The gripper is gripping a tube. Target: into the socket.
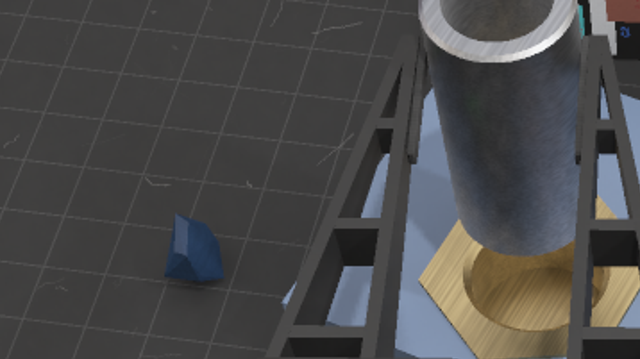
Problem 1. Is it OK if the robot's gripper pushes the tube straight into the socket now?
Yes. It's lined up and straight, so slide it straight in.
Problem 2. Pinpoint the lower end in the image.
[526, 200]
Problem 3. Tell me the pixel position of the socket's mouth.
[536, 271]
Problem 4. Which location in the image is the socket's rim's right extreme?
[602, 261]
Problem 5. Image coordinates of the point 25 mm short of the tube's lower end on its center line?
[517, 138]
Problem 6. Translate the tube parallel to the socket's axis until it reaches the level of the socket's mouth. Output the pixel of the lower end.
[536, 270]
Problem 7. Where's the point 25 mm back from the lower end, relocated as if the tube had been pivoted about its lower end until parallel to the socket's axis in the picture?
[517, 138]
